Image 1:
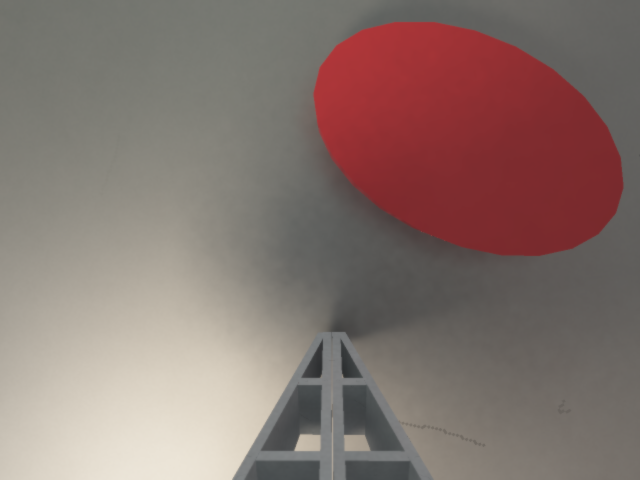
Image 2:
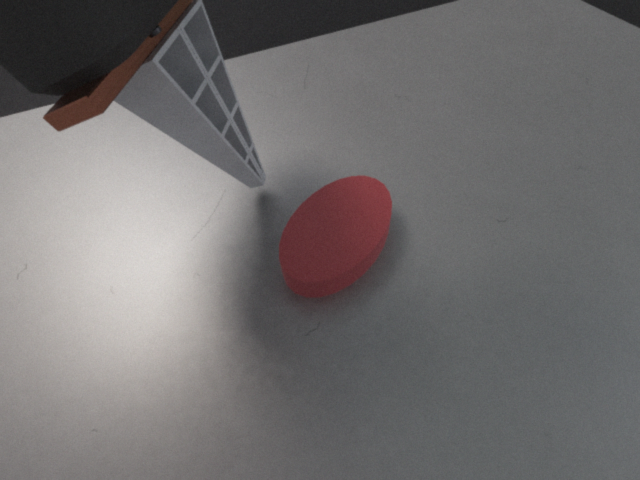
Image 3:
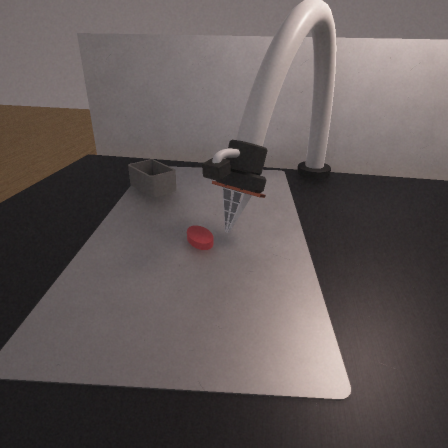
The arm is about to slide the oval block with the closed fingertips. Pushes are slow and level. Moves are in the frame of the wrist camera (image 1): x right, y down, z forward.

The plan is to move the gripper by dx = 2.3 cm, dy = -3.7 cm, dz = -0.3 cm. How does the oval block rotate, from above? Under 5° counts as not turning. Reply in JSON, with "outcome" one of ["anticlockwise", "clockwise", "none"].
{"outcome": "none"}

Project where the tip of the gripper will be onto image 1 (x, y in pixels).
(436, 185)

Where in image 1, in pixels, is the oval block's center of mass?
(460, 143)

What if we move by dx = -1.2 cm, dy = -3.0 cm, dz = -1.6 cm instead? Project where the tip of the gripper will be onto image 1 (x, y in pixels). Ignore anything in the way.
(273, 209)
